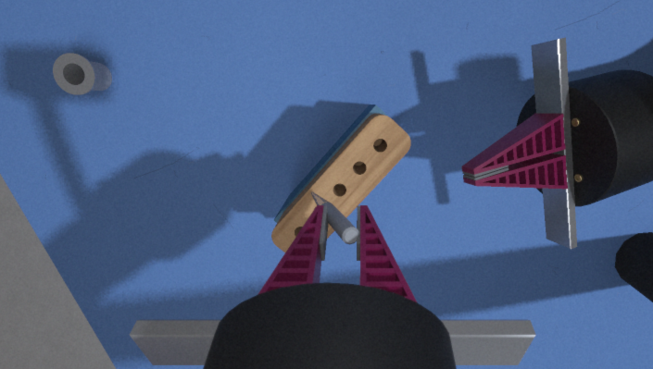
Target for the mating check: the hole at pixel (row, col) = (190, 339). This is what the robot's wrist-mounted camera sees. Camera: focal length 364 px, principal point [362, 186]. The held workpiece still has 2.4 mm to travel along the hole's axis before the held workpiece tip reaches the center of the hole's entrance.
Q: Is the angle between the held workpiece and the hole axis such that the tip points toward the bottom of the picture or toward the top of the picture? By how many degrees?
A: 2 deg up

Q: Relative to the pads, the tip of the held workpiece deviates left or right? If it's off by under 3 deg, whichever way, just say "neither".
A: left

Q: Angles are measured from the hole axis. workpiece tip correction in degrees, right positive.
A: 19

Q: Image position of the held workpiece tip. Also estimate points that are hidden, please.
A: [312, 192]

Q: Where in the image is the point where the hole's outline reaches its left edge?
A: [332, 190]

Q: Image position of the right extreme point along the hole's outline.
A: [346, 190]

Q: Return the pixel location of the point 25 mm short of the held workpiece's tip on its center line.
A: [322, 204]

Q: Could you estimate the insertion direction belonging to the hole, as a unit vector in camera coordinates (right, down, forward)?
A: [-0.04, -0.23, 0.97]

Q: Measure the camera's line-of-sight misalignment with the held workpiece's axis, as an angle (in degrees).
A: 20

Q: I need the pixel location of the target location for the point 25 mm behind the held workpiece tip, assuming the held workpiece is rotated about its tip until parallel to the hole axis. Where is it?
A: [307, 204]

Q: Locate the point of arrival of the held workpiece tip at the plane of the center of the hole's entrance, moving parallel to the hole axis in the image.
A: [312, 191]
